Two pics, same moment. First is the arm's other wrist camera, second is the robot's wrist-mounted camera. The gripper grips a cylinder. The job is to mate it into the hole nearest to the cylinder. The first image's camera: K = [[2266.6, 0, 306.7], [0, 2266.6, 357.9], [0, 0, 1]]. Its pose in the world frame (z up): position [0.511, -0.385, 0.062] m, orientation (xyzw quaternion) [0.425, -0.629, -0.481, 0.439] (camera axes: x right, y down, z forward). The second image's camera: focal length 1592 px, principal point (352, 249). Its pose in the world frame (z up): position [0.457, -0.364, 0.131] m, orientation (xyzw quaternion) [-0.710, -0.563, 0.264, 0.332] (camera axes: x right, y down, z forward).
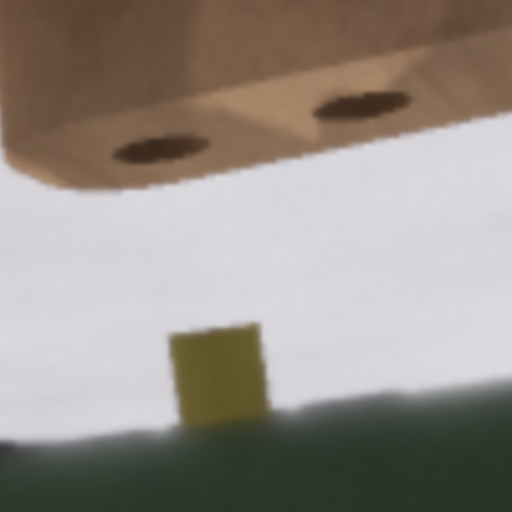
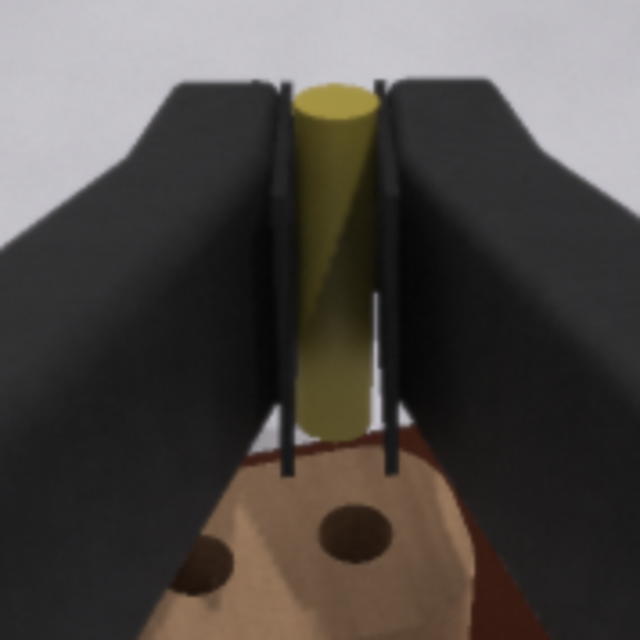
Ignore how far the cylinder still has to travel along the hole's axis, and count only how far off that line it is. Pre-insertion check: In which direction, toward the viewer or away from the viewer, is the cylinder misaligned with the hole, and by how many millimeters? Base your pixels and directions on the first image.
Away from the viewer, 1.7 mm
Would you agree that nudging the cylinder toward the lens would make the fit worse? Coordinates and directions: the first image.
No
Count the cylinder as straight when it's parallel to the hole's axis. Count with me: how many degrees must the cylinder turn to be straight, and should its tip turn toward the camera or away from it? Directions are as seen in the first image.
10 degrees, away from the camera.
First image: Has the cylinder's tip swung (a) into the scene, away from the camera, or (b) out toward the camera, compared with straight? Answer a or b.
b
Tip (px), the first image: (213, 328)
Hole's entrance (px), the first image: (161, 149)
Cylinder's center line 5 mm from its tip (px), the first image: (223, 402)
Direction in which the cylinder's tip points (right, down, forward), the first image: [-0.14, -0.99, -0.02]
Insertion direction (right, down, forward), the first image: [-0.14, -0.98, 0.15]
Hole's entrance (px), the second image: (355, 533)
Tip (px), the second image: (334, 419)
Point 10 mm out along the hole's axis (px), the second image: (355, 454)
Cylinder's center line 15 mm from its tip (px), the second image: (335, 262)
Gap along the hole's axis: 12.2 mm
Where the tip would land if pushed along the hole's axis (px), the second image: (335, 517)
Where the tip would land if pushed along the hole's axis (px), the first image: (188, 152)
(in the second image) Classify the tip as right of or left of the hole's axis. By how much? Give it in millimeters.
1.7 mm left
